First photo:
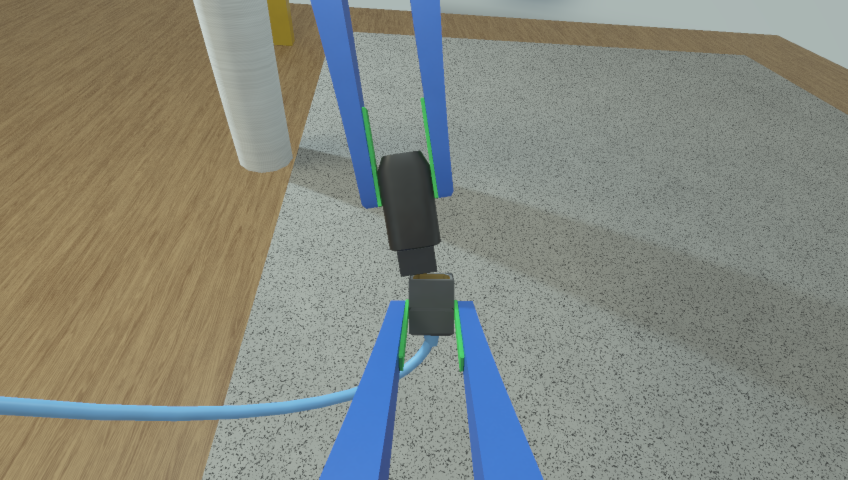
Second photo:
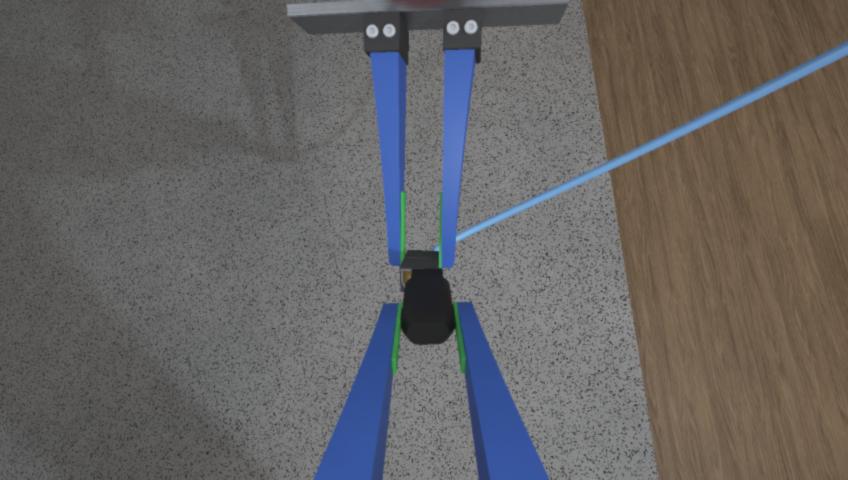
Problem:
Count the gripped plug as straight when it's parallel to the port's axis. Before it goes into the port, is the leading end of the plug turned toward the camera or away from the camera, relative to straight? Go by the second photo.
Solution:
away
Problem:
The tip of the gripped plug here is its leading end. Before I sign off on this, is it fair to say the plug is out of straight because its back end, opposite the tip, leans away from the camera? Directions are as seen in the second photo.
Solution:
No
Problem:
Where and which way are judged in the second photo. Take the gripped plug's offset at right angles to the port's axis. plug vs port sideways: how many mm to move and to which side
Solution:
3.9 mm, left
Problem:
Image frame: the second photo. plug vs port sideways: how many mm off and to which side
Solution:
3.9 mm, right
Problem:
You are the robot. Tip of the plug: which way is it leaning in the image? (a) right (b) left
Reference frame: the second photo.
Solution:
b
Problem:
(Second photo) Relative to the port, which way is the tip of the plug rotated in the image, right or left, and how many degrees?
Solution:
Left, 7 degrees
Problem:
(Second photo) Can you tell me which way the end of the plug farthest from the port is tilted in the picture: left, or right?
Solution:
Right
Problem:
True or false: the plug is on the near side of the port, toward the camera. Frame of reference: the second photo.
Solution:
True
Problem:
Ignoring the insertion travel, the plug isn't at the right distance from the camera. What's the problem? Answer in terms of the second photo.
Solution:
It's too close to the camera.
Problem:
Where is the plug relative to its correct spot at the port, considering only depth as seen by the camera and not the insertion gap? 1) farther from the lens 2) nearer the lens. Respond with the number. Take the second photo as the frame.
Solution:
2
